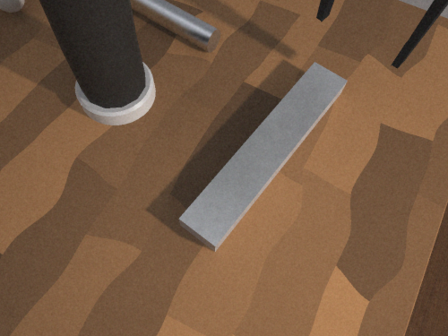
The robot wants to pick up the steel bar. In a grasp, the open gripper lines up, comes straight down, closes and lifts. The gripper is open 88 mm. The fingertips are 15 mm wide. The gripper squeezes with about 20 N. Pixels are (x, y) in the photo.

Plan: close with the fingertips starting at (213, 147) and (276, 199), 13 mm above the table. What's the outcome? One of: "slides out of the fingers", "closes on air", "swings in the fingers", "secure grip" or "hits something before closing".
swings in the fingers
